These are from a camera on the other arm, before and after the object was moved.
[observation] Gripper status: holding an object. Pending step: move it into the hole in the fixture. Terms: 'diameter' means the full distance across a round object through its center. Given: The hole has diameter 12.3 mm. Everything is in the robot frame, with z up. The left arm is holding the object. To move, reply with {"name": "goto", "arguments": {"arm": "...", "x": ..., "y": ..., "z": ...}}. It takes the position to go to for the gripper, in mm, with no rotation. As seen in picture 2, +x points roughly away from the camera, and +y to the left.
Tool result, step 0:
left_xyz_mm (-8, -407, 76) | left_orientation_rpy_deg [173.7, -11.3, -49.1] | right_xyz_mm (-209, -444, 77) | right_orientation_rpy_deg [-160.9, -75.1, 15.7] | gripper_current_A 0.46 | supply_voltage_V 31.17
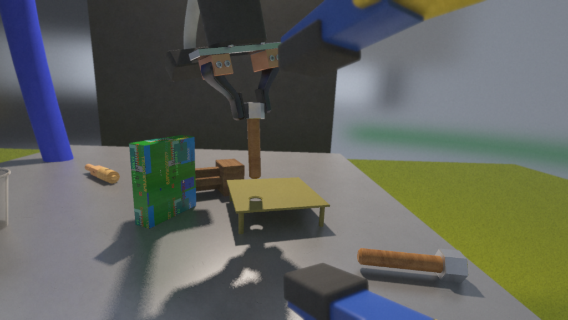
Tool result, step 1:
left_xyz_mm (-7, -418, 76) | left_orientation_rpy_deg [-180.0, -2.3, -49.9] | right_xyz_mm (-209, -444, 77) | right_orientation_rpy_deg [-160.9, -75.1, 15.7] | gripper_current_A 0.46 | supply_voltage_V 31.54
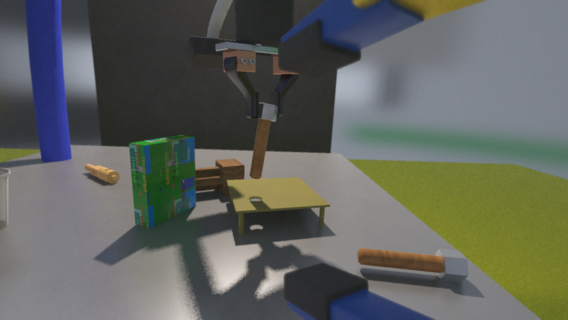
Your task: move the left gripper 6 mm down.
{"name": "goto", "arguments": {"arm": "left", "x": -7, "y": -418, "z": 70}}
